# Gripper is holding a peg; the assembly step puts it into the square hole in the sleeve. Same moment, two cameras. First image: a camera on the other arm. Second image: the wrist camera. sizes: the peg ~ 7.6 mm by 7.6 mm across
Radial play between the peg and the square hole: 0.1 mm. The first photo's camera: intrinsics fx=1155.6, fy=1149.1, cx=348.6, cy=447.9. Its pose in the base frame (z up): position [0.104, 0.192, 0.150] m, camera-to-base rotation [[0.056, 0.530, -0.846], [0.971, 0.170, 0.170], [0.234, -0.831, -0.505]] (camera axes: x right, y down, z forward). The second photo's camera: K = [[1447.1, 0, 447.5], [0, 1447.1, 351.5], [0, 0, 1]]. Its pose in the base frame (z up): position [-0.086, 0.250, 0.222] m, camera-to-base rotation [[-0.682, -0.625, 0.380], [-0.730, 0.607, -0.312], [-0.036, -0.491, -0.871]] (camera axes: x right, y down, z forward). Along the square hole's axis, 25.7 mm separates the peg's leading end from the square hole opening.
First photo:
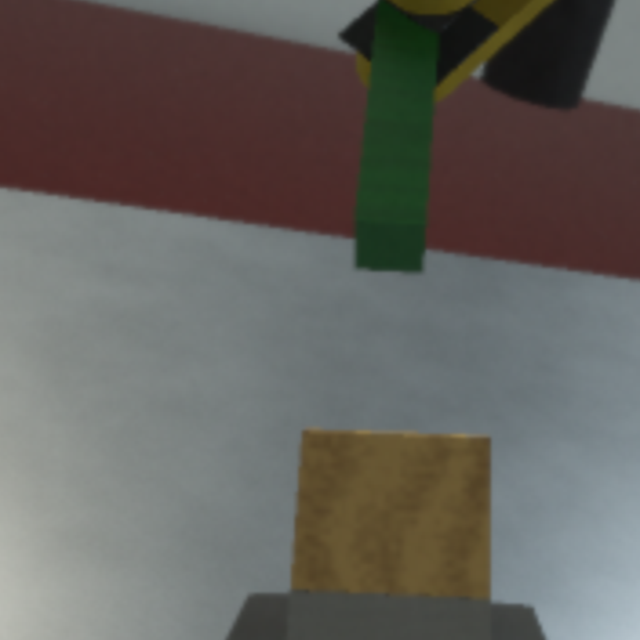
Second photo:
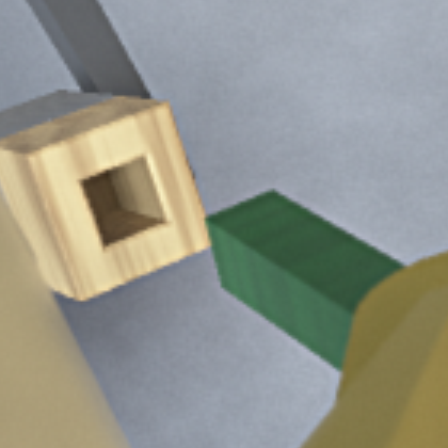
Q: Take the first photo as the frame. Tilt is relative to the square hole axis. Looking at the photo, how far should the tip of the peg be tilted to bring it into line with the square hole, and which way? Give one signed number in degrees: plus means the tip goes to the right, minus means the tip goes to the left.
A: 2°
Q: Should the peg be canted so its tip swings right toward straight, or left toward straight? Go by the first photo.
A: Right
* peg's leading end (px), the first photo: (389, 247)
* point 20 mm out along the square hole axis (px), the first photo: (402, 286)
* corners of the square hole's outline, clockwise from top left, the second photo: (81, 180), (146, 155), (169, 221), (106, 247)
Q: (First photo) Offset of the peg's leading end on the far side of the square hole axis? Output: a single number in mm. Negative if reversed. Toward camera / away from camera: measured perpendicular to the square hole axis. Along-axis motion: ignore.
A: 1.7
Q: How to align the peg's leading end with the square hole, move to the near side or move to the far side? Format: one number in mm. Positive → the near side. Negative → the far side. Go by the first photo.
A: 1.7
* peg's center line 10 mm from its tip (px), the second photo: (298, 271)
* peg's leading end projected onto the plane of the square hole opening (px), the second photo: (144, 210)
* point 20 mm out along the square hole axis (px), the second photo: (202, 221)
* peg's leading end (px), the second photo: (246, 238)
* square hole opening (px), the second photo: (126, 201)
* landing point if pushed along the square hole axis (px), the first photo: (379, 470)
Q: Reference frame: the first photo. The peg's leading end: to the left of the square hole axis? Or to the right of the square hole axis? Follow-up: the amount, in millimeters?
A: 1.6 mm left
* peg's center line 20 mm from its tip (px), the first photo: (400, 120)
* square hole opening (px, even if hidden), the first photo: (395, 464)
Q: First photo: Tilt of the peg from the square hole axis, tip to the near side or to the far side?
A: near side
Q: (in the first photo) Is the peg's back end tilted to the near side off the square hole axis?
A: no
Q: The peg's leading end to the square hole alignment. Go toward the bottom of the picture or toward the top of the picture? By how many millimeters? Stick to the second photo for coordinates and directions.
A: 0.5 mm up
